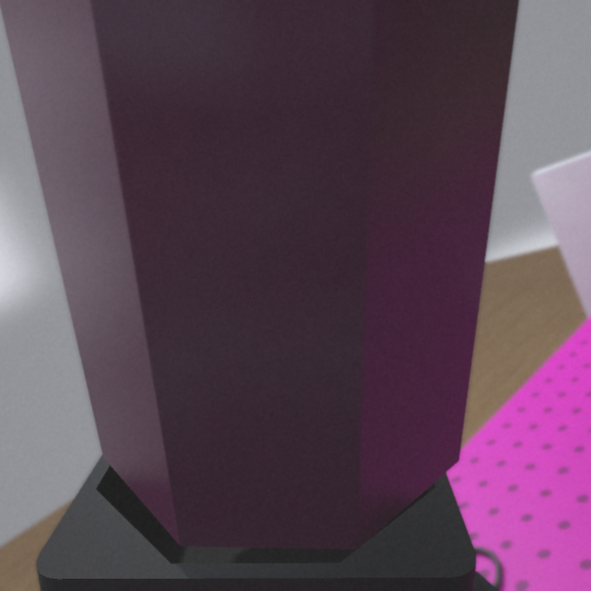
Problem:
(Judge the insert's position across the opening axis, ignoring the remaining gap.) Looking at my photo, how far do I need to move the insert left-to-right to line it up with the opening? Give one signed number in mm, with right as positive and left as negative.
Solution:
-2 mm
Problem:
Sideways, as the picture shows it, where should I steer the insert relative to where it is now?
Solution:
Further left
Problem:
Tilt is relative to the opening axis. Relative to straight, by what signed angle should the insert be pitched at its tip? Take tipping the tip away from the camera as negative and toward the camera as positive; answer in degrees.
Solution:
+9°
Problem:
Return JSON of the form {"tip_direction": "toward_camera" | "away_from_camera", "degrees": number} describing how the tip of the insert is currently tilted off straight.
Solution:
{"tip_direction": "away_from_camera", "degrees": 9}
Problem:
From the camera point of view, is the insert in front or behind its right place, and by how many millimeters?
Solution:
In front, 5 mm
